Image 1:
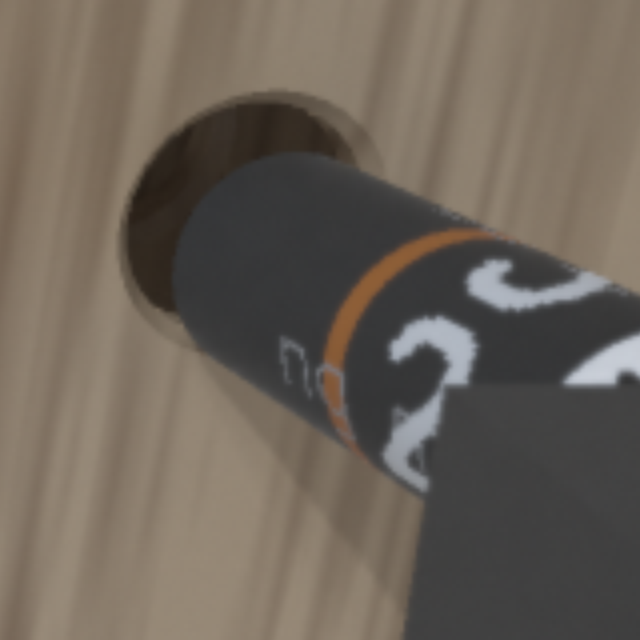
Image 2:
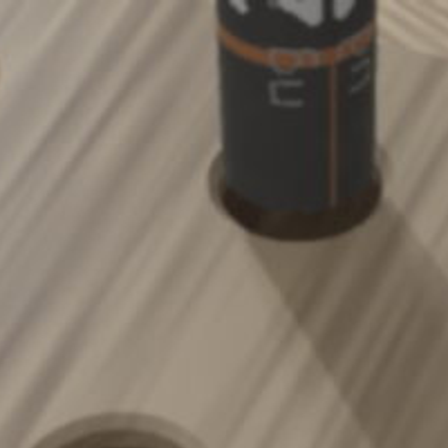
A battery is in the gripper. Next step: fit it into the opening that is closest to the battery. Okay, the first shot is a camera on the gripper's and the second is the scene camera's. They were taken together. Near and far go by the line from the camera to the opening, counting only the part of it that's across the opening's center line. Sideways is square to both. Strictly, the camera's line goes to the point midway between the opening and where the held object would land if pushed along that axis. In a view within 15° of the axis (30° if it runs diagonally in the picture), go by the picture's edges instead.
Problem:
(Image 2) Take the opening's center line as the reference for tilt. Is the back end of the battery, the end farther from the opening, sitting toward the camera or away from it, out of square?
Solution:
Away from it

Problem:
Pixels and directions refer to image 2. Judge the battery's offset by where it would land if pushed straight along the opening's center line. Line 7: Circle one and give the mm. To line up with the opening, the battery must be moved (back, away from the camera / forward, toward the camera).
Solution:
Back, away from the camera, 1 mm

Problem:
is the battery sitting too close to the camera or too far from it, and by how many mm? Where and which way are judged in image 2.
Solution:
too close to the camera, 1 mm
